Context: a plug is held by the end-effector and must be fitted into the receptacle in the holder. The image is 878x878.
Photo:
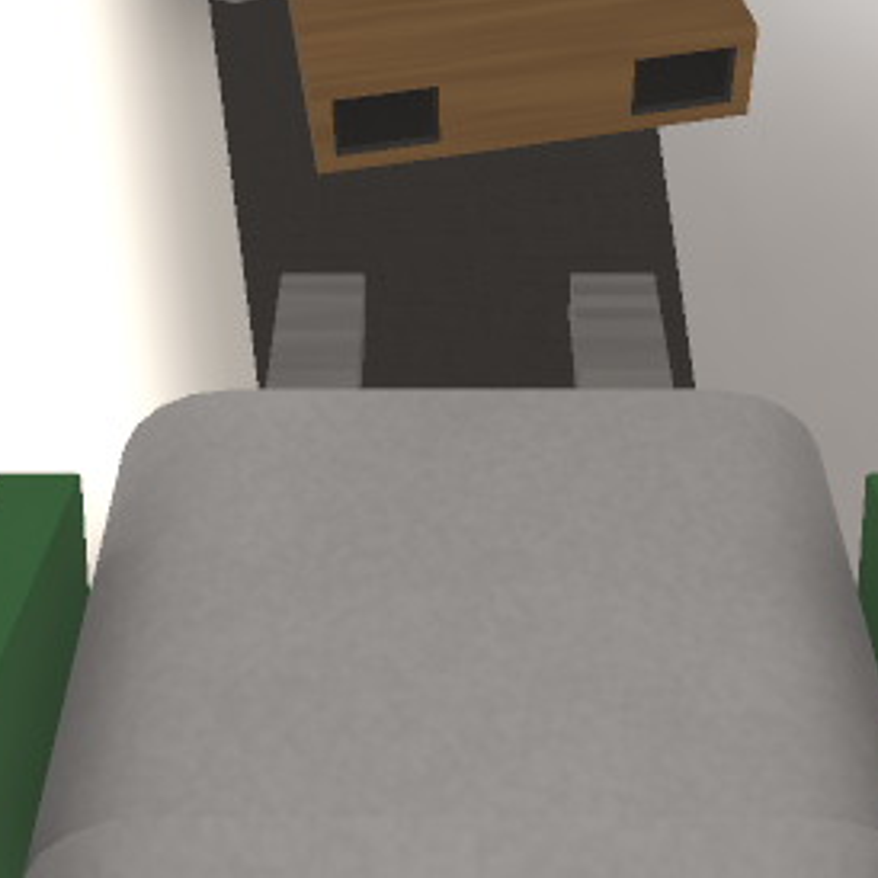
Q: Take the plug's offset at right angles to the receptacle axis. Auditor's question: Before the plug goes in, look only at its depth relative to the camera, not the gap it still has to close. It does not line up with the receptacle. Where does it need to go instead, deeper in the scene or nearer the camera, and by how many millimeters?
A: Nearer the camera, 14.2 mm
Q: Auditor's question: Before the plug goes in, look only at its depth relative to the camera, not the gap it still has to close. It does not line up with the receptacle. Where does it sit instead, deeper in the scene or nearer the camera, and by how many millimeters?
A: Deeper in the scene, 14.2 mm
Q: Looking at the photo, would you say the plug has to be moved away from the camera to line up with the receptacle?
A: No
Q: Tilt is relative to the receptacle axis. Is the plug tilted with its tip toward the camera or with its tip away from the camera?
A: It's tilted 9° with its tip away from the camera.
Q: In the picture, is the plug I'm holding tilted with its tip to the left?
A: No
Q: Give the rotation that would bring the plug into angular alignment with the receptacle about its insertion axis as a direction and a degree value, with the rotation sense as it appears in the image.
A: anticlockwise 2 deg
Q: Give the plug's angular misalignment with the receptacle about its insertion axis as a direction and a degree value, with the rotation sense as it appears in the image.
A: clockwise 2 deg
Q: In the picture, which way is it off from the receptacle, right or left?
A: left
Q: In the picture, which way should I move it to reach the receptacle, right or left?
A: right
